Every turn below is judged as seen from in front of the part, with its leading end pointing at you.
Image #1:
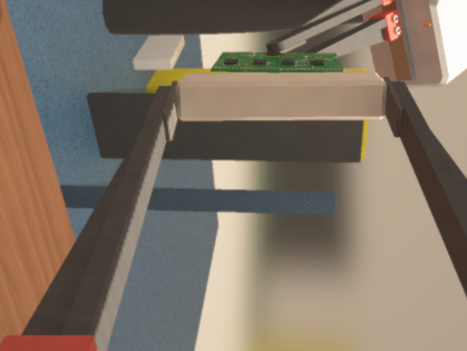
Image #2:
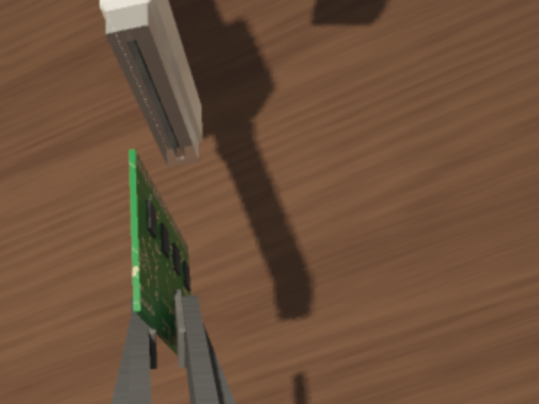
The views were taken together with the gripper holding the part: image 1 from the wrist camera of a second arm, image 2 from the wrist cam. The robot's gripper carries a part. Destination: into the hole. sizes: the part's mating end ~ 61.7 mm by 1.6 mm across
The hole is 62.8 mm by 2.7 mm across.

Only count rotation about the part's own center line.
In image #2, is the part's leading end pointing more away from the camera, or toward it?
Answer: away
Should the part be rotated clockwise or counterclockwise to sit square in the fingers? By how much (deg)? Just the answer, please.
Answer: counterclockwise, 15°
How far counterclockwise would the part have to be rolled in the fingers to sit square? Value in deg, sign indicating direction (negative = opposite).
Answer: +15
